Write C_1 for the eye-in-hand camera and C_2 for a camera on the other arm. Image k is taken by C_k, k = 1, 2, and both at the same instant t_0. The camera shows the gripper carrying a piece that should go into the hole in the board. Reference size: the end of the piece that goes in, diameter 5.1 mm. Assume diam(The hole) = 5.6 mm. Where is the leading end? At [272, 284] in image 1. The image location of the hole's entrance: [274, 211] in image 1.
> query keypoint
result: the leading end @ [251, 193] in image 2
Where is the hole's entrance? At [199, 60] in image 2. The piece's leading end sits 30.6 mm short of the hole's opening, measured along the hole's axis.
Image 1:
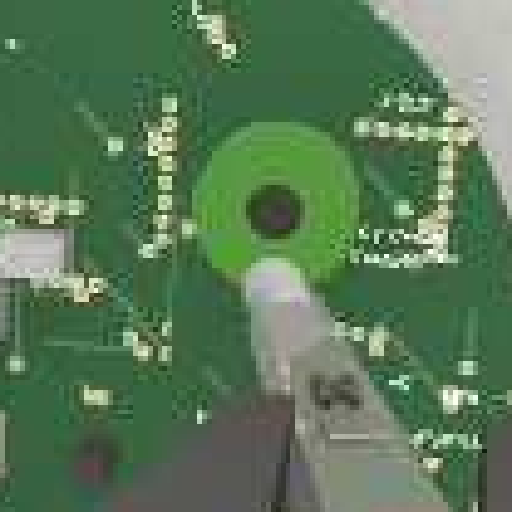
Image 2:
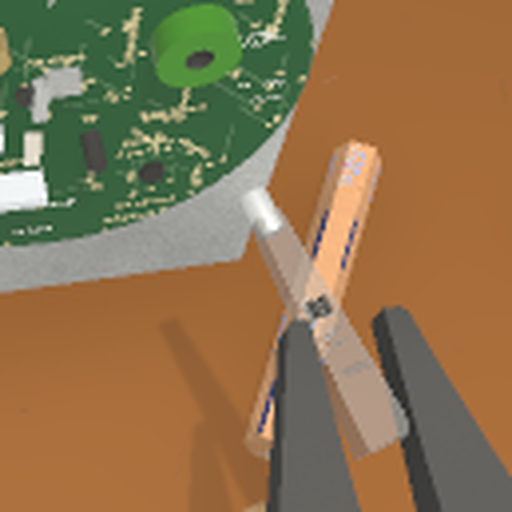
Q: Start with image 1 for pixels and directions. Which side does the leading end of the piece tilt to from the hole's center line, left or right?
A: Left
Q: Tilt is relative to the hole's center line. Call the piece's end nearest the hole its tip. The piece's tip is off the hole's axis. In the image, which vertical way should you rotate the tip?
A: Down
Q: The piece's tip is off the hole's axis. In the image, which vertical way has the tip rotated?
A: Up
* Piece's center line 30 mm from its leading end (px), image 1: [348, 472]
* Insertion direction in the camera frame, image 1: [0.04, -0.23, 0.97]
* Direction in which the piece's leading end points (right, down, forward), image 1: [-0.22, -0.44, 0.87]
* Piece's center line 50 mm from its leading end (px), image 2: [383, 442]
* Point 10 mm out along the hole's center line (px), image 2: [211, 103]
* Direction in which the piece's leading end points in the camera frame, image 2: [-0.42, -0.89, 0.18]
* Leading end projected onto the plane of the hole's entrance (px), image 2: [212, 57]
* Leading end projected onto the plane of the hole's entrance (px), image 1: [300, 212]
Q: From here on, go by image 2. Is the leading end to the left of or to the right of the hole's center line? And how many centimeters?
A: Right, 0.24 cm
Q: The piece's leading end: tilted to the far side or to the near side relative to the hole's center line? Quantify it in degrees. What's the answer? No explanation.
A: Near side, 17 degrees
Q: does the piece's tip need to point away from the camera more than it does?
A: yes
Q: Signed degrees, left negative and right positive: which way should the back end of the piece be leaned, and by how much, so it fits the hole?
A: -11°
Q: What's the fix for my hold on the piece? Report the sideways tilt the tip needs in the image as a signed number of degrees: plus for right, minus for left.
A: 11°
